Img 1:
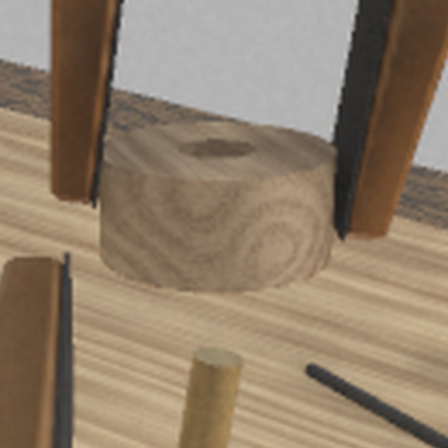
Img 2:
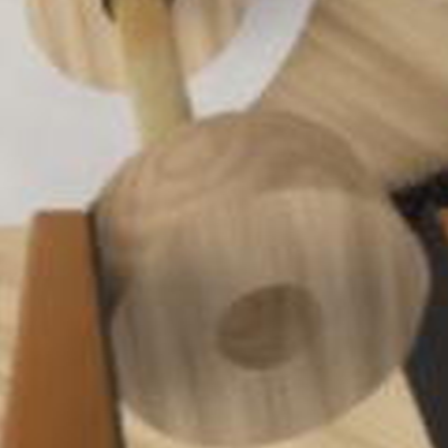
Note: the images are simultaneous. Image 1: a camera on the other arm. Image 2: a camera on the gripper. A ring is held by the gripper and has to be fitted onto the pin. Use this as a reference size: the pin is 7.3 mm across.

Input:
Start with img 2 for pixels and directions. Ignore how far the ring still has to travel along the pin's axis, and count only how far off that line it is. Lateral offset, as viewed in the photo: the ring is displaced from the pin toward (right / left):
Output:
Right
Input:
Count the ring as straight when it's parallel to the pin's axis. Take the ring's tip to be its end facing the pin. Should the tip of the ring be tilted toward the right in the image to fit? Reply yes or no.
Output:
yes
